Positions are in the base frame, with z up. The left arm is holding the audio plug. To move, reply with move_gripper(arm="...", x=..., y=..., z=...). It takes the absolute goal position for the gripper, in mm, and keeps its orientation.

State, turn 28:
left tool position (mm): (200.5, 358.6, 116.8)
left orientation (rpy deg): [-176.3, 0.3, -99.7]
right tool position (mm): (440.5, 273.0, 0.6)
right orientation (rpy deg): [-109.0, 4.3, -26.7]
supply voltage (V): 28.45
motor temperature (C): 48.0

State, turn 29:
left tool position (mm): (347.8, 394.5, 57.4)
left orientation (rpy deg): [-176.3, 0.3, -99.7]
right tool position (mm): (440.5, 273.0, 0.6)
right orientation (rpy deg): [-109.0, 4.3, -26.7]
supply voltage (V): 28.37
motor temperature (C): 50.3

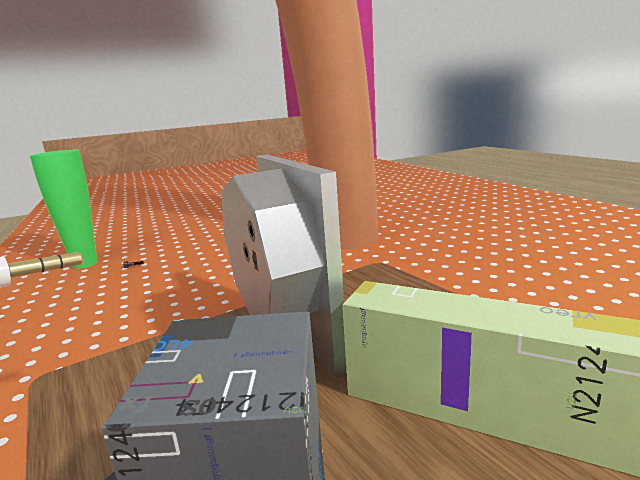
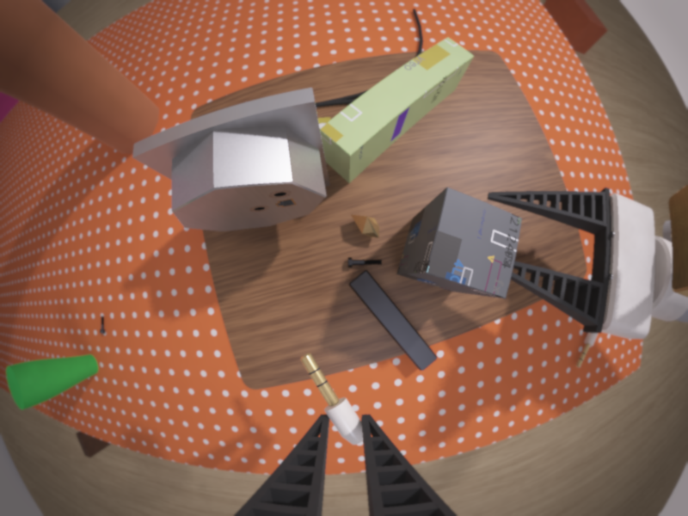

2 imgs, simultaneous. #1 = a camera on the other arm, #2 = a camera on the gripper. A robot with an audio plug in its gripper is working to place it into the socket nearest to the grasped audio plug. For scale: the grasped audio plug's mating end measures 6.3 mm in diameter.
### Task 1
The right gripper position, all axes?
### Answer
(440.5, 273.0, 0.6)
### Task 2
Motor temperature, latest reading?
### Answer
50.3 C
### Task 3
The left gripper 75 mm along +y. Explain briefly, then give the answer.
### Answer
Now at (347.8, 394.5, 57.4)
Move by (0.0, 75.0, 0.0)
x: 347.8 + 0.0 = 347.8
y: 394.5 + 75.0 = 469.5
z: 57.4 + 0.0 = 57.4
Final answer: move_gripper(arm="left", x=347.8, y=469.5, z=57.4)
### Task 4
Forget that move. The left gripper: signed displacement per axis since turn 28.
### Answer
(147.3, 35.9, -59.4)
